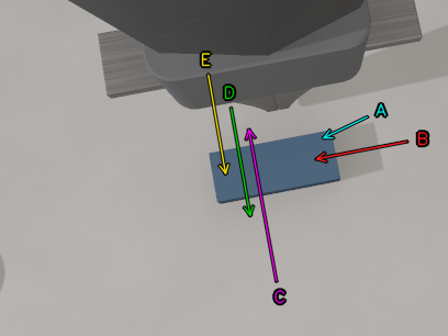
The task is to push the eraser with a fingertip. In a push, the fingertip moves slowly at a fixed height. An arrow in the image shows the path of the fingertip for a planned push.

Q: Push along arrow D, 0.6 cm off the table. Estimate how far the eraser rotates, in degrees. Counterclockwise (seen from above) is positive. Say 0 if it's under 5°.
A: 56
